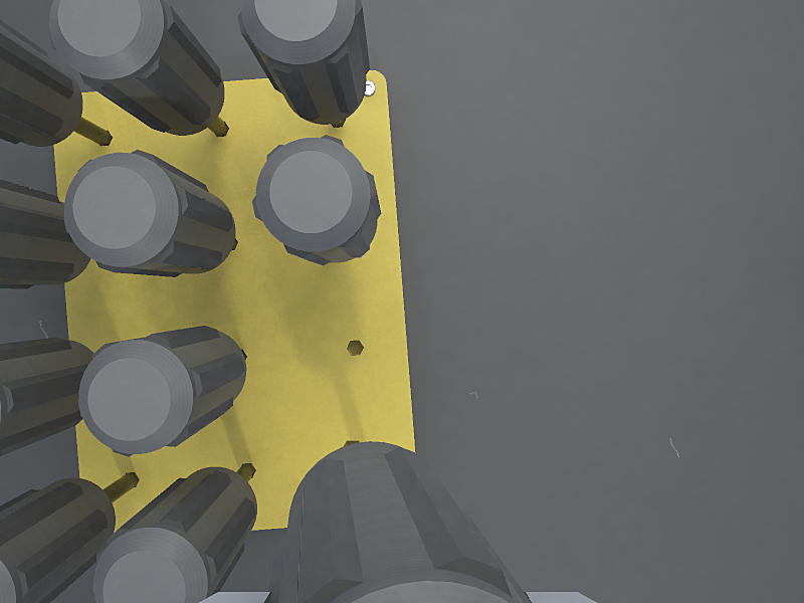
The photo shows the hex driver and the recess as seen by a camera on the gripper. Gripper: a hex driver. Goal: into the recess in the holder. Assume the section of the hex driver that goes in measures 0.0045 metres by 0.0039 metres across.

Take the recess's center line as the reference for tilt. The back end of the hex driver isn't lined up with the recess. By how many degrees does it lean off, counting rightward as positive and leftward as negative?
+6.8°

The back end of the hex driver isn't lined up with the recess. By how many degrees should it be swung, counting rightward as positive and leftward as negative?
-6.8°

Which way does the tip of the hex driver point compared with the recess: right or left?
Left

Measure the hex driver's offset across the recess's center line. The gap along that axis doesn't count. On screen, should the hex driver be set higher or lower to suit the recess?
higher

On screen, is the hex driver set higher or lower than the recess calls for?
lower

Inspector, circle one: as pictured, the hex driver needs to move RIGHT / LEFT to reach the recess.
Left

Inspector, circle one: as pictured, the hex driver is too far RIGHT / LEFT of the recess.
Right
